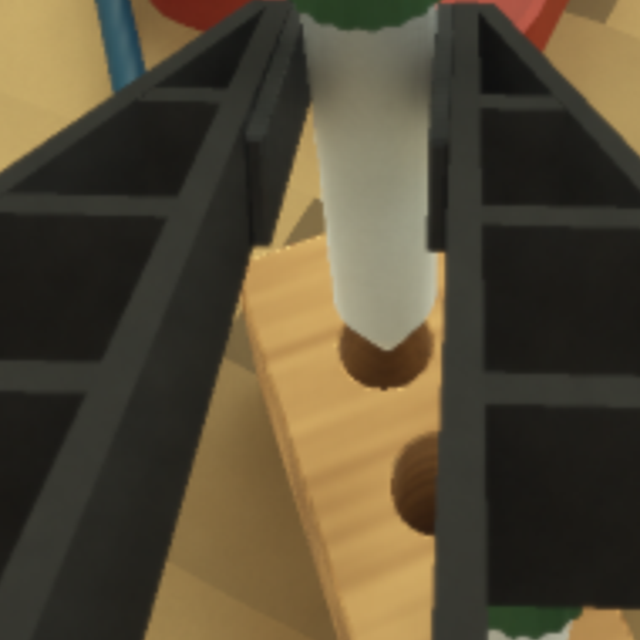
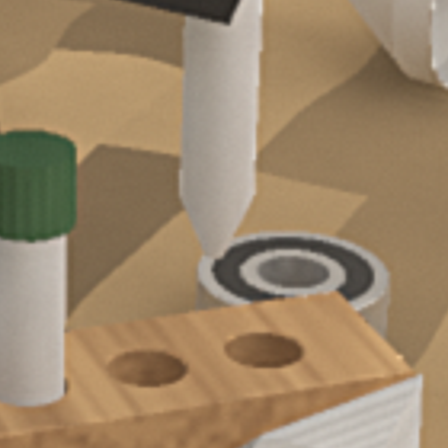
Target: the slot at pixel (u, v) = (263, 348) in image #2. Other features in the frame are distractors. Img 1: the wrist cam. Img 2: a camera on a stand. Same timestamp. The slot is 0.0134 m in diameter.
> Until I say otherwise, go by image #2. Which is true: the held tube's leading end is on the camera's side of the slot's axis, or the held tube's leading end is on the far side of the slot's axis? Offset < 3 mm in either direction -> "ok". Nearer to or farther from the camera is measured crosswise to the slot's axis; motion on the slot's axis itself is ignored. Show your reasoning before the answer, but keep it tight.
Image #2: lower end at (214, 254), slot at (263, 348)
Image #1: lower end at (387, 338), slot at (385, 344)
Let g be the gap along the axis, d the offset away from image #2's camera, and s the offset to the right in image #2
s ≈ -9.1 mm
In image #2 it looks 15.3 mm out along the axis: 0.89 g + 0.46 d = 15.3
In image #1 it looks 0.3 mm across the axis (right is positive): -0.99 d + 0.12 s = 0.3
Solving: g = 17.9 mm, d = -1.4 mm
So: ok
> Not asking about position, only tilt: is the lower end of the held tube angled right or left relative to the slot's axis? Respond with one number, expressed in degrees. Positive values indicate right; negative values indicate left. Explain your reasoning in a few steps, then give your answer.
Lower end at (214, 254)
30 mm back along its center line: (220, 90)
If it were straight, that would be at (220, 90)
The difference has a component of 0.0 px right
At about 6.07 px/mm, that's 0.0 / 6.07 = 0.0 mm
Its top leans asin(0.0 / 30) = 0° that way
So: 0
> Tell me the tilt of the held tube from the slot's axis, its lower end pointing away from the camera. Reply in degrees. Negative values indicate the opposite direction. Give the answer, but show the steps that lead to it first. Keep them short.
Lower end at (214, 254)
30 mm back along its center line: (220, 90)
If it were straight, that would be at (220, 90)
The difference has a component of 0.0 px away from the camera
At about 2.34 px/mm, that's 0.0 / 2.34 = 0.0 mm
Its top leans asin(0.0 / 30) = 0° that way
So: 0
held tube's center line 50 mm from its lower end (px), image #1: (372, 77)
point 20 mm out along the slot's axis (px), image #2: (268, 243)
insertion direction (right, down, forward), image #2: [-0.02, 0.93, 0.37]
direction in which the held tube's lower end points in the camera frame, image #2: [-0.02, 0.93, 0.37]
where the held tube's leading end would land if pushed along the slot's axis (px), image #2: (210, 349)
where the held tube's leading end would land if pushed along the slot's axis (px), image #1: (391, 405)
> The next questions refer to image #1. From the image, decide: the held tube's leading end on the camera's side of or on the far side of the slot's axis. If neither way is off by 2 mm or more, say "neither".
camera's side
